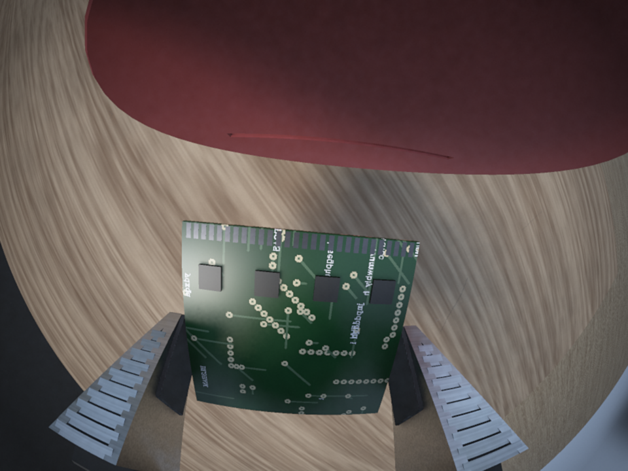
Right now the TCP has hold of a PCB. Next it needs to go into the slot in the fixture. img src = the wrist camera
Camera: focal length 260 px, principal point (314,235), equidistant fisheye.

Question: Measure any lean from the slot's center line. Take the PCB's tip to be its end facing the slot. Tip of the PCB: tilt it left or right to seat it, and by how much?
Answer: Left by 2°

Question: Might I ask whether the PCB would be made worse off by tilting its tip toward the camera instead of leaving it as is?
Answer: Yes

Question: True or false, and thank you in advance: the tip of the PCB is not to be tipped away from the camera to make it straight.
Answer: False

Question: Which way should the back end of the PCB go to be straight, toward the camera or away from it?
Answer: Toward the camera, by 2°.

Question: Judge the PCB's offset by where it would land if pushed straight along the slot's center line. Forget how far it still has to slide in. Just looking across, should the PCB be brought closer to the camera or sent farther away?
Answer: farther away

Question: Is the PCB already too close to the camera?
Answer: Yes

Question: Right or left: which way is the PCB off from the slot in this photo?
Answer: It's off to the left.

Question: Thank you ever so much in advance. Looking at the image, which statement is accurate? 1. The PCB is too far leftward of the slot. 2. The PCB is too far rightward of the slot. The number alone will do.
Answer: 1

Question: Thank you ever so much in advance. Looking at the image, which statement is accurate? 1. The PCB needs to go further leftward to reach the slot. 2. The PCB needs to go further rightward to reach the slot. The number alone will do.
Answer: 2
